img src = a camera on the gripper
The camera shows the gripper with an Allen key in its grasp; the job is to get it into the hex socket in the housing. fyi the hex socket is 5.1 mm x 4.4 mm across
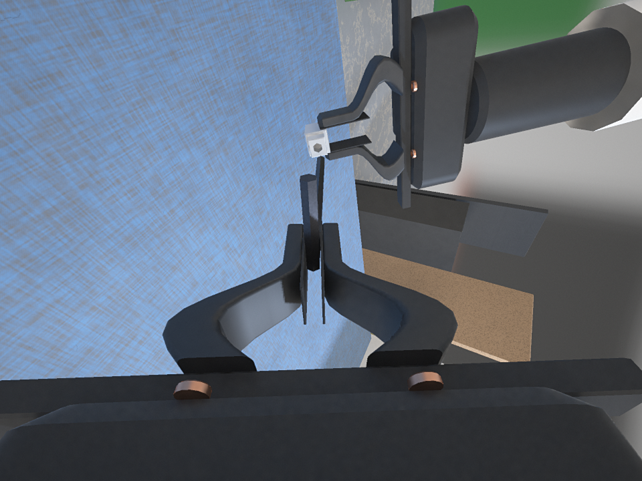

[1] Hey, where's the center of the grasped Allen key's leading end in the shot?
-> (321, 159)

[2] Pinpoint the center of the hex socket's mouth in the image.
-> (317, 147)

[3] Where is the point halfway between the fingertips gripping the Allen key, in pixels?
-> (313, 237)

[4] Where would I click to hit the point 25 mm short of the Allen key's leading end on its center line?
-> (319, 183)

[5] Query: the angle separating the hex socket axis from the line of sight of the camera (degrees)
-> 19

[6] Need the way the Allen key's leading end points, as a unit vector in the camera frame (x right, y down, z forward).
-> [0.02, -0.62, 0.78]

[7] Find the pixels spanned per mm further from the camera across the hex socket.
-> 1.9

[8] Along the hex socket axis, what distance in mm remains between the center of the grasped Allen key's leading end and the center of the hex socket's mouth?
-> 11.2 mm

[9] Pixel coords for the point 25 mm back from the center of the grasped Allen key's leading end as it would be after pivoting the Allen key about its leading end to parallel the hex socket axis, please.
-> (321, 182)

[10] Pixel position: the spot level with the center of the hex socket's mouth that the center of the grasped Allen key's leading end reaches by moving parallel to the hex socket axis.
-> (320, 151)

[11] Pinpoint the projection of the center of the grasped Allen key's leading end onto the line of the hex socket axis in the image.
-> (317, 156)

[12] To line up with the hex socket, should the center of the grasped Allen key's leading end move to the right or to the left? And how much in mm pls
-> 1.5 mm left

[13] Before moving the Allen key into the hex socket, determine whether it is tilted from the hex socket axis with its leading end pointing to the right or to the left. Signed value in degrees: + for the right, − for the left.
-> 3

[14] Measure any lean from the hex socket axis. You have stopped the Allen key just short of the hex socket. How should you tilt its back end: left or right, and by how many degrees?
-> Right, 3°

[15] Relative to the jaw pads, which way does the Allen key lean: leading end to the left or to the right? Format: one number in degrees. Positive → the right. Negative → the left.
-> 3

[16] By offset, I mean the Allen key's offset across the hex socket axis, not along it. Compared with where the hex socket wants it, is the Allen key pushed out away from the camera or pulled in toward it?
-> Pushed out

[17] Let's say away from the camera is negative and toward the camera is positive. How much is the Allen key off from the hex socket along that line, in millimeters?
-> -1.8 mm

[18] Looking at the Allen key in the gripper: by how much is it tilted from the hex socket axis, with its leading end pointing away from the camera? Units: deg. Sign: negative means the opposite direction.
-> 0

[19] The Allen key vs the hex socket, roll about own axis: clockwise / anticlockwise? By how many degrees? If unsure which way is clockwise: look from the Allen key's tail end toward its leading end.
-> Can't tell exactly from this view: probably between 23° clockwise and 6° anticlockwise. A closer look or another angle would help.
